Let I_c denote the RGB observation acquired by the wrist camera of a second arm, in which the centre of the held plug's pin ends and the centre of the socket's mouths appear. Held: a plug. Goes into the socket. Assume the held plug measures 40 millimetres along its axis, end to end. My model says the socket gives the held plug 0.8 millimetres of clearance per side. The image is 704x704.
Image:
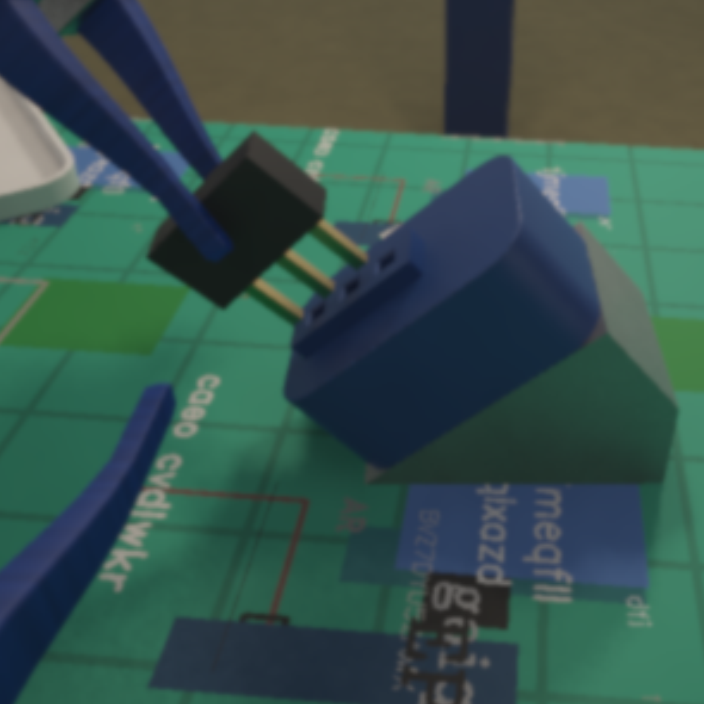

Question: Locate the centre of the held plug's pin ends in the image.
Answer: (329, 291)
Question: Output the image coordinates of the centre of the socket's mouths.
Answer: (349, 287)
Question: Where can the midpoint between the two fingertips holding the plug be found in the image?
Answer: (243, 242)
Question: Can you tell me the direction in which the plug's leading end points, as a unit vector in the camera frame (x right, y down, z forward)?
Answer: [0.68, 0.55, 0.49]
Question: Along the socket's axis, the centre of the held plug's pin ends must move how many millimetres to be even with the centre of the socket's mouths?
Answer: 2.3 mm
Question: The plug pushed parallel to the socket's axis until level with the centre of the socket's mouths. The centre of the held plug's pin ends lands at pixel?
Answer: (336, 296)
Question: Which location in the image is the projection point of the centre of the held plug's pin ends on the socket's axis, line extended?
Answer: (343, 281)
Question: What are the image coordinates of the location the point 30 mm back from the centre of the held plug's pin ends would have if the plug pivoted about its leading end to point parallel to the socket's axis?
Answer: (239, 211)
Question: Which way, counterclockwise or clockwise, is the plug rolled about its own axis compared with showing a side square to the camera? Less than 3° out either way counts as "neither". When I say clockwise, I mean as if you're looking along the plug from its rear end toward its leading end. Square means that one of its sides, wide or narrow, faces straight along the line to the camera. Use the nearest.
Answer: Clockwise
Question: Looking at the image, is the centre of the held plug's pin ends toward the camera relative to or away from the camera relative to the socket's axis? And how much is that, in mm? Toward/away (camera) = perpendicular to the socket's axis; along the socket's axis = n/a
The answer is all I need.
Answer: Away, 2.5 mm
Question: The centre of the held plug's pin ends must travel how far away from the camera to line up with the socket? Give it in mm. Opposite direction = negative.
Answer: -2.5
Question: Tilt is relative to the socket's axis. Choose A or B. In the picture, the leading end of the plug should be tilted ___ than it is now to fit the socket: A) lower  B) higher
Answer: A
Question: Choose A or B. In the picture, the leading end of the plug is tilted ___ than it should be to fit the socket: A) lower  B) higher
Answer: B
